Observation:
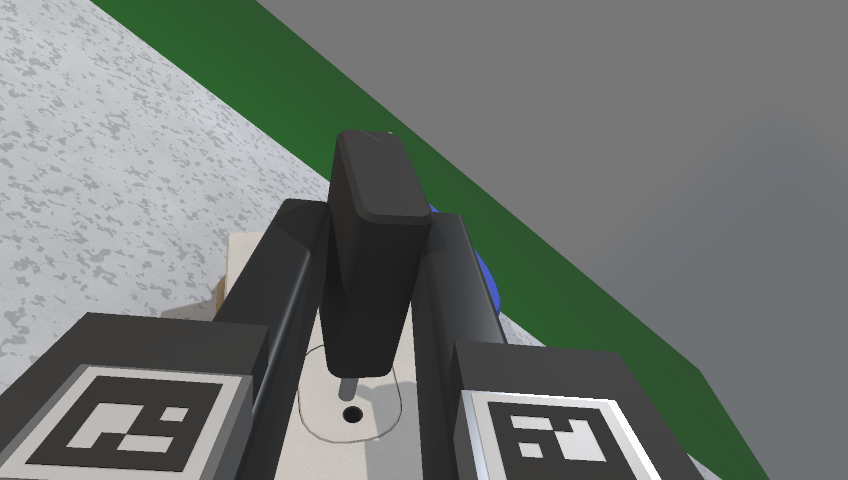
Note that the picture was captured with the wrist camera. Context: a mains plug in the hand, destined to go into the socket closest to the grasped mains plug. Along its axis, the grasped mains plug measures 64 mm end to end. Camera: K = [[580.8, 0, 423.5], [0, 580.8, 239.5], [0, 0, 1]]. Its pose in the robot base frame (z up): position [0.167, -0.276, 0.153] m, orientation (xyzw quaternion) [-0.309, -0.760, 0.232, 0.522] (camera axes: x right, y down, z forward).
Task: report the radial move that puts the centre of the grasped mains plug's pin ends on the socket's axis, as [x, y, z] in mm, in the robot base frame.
[-5.1, -0.6, 1.8]

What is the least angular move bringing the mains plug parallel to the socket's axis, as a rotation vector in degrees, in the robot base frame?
[5, 3, 0]

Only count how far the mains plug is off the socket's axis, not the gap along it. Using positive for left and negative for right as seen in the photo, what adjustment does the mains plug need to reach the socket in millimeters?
-2 mm

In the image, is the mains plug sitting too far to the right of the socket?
No

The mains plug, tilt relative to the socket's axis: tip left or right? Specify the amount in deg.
left, 5.6°

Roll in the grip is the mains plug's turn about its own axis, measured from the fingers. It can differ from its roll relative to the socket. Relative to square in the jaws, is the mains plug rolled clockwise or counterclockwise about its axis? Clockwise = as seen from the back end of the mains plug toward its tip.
counterclockwise

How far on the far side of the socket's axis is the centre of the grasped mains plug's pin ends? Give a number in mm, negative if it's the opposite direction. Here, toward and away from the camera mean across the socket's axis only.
-5

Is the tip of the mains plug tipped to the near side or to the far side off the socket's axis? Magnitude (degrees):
near side, 0.9°

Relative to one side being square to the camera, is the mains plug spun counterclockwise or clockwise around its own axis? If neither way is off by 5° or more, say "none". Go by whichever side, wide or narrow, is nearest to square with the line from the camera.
counterclockwise
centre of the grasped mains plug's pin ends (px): [341, 368]
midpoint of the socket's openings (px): [348, 388]
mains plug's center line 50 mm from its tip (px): [371, 222]
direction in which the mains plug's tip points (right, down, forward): [-0.22, 0.79, 0.57]
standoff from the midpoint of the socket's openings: 15 mm
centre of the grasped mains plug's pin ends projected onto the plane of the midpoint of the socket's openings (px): [339, 401]
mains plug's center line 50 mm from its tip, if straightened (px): [350, 222]
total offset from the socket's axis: 5 mm
